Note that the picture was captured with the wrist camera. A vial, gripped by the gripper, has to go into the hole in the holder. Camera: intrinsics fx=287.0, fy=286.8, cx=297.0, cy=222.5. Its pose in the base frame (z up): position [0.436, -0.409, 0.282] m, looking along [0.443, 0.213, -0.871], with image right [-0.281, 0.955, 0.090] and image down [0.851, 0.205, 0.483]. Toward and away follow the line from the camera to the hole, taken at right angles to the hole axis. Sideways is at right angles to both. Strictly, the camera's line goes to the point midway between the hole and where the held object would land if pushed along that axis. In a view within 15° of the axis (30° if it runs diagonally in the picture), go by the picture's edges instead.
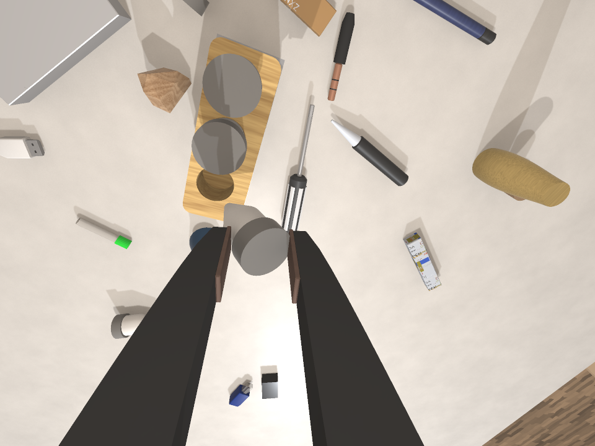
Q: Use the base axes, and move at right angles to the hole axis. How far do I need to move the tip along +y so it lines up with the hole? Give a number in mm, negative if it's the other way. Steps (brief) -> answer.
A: Move right ≈ -12.6 mm, along [0.13, 0.99, 0.00]
Move farther from the camera ≈ -1.3 mm, along [0.99, -0.13, 0.00]
y: -12.6 × 0.99 + -1.3 × -0.13 = -12.3 mm
Answer: -12.3
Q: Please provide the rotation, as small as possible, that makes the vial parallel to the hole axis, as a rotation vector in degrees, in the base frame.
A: [29, 2, 0]
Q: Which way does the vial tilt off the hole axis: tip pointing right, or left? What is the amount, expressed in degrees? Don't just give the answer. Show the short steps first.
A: Tip at (228, 207)
50 mm back along its center line: (267, 252)
If it were straight, that would be at (216, 253)
The difference has a component of 48.8 px right
At about 2.06 px/mm, that's 48.8 / 2.06 = 23.7 mm
Its rear end leans asin(23.7 / 50) = 28° that way, so its tip points left
Answer: left, 28 deg
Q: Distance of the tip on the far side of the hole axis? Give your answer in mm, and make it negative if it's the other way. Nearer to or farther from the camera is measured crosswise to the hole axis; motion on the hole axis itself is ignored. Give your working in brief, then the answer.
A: Tip at (228, 207), hole at (215, 184)
Gap along the axis ≈ 23.5 mm
Pushed straight in, it lands at (232, 192)
Its miss has a component of 1.8 px farther from the camera
Scale that way ≈ 1.34 px/mm
Offset = 1.8 / 1.34 = 1.3 mm
Answer: +1.3
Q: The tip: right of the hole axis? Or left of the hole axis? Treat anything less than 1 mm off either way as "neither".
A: right
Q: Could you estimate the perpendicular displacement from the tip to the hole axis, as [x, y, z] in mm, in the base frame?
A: [-3.0, -12.3, 0.0]
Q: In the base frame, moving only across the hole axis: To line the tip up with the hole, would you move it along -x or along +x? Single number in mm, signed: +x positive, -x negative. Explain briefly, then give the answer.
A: Move right ≈ -12.6 mm, along [0.13, 0.99, 0.00]
Move farther from the camera ≈ -1.3 mm, along [0.99, -0.13, 0.00]
x: -12.6 × 0.13 + -1.3 × 0.99 = -2.9 mm
Answer: -2.9
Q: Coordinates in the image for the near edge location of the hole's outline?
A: (220, 167)
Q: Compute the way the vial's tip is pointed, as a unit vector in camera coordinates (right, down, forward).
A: [-0.55, -0.49, 0.67]
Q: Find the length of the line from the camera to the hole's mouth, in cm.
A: 20.4 cm
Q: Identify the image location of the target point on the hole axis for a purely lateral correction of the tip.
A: (209, 198)
